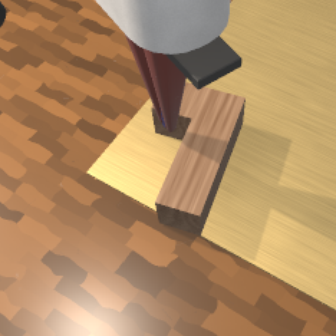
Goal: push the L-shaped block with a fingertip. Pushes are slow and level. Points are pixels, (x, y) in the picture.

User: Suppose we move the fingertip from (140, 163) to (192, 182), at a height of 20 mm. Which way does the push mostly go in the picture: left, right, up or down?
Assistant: right

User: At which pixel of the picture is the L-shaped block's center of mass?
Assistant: (197, 147)

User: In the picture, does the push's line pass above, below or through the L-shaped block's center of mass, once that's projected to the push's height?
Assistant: Below it

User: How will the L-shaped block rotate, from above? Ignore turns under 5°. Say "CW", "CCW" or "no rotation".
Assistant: CCW
